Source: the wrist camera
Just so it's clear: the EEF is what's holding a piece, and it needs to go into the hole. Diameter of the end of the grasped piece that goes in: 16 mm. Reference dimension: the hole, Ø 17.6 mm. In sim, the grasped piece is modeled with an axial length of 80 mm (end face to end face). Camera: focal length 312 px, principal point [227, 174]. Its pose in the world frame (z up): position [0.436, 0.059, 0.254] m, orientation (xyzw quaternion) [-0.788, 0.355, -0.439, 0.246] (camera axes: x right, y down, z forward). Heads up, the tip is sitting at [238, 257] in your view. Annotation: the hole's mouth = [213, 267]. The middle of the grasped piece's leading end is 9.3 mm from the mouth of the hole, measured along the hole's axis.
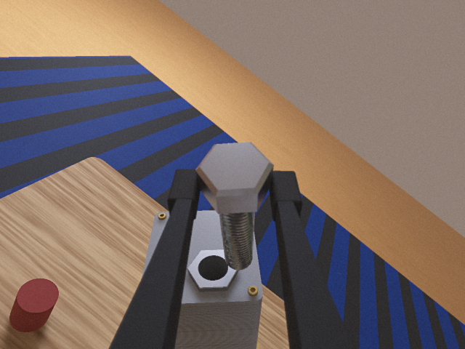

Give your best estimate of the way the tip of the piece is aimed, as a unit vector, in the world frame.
[0.48, -0.37, -0.80]
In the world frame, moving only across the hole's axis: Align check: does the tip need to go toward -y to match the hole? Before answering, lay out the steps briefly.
Move to the right ≈ -14.6 mm, along [0.37, -0.77, 0.52]
Move further from the camera ≈ 0.3 mm, along [0.90, 0.44, 0.02]
y: -14.6 × -0.77 + 0.3 × 0.44 = 11.4 mm
Answer: No
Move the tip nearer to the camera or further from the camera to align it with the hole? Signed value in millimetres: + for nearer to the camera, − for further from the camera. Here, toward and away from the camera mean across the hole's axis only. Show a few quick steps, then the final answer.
Tip at [238, 257], hole at [213, 267]
Gap along the axis ≈ 9.3 mm
Pushed straight in, it lands at [238, 267]
Its miss has a component of 0.4 px nearer to the camera
Scale that way ≈ 1.44 px/mm
Offset = 0.4 / 1.44 = 0.3 mm
Answer: -0.3
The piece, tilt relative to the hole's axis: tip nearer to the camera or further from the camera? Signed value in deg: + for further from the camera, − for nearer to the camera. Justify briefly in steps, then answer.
If it were straight, the piece would be seen about 38° from end-on
It's seen about 24° from end-on
Its tail end leans 38 - 24 = 14° nearer to the camera, so its tip points further from the camera
Answer: 14
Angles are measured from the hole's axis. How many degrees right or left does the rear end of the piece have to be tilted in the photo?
3° right.
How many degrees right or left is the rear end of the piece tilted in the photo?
3° left.
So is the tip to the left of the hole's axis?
No
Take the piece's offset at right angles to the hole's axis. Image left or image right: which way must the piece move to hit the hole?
Image left
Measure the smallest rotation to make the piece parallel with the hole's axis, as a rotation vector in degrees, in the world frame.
[-3, 12, -7]
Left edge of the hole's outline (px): [198, 267]
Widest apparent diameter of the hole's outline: 30 px
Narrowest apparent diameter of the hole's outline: 25 px
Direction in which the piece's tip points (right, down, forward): [0.05, 0.63, 0.78]
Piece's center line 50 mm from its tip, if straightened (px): [241, 188]
